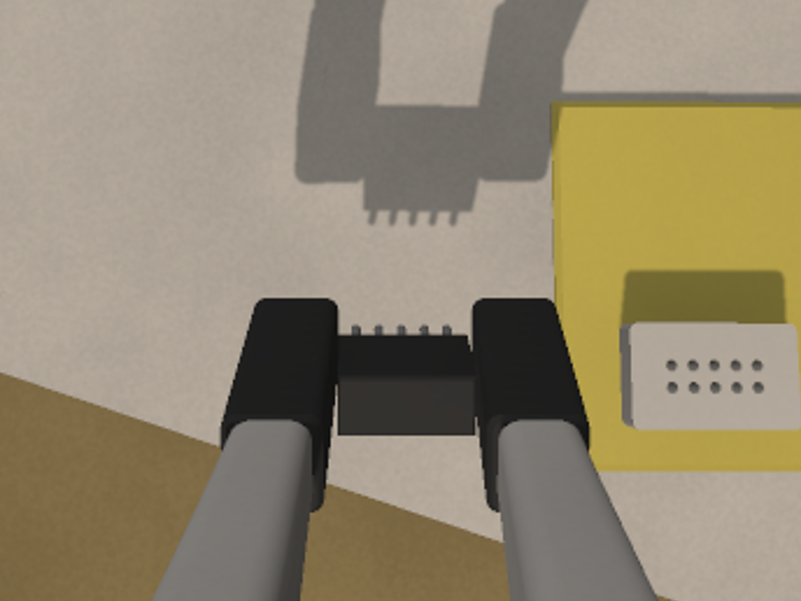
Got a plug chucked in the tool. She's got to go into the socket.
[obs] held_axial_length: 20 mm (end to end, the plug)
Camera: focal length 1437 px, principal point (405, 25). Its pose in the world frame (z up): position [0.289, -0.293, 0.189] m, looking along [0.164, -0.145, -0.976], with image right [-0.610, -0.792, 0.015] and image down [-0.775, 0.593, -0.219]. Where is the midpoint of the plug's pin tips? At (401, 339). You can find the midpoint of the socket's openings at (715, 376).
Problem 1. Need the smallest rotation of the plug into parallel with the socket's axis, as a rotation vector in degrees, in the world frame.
[11, 16, 0]

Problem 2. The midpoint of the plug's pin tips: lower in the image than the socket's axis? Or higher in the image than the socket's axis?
Higher

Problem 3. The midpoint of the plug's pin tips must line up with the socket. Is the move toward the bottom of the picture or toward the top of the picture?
Down

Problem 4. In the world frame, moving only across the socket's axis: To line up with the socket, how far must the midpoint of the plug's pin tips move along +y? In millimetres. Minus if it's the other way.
-27

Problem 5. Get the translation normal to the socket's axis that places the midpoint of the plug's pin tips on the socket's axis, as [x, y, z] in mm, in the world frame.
[-26.0, -27.0, 0.0]

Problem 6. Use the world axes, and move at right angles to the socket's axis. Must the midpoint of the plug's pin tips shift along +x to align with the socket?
No

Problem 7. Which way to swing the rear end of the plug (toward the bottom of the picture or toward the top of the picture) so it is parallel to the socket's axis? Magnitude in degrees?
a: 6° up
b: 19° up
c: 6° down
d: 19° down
b

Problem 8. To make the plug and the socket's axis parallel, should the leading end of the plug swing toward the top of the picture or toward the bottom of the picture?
Down
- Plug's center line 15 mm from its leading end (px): (405, 388)
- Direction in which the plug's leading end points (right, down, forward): [-0.03, -0.11, 0.99]
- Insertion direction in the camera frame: [-0.01, 0.22, 0.98]

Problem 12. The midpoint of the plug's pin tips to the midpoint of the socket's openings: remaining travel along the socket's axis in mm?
Can't tell exactly when looking along the axis: probably 3 to 22 mm. A look from the side would settle it.
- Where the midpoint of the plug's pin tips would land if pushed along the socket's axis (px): (400, 340)
